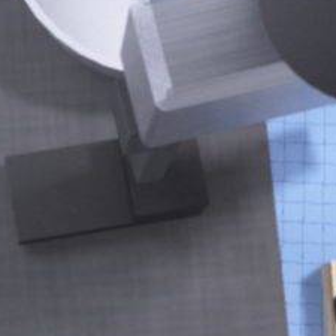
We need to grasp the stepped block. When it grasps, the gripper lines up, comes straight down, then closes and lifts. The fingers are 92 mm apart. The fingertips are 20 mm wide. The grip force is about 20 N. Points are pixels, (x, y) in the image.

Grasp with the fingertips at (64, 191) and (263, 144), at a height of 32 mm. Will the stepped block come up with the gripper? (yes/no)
yes
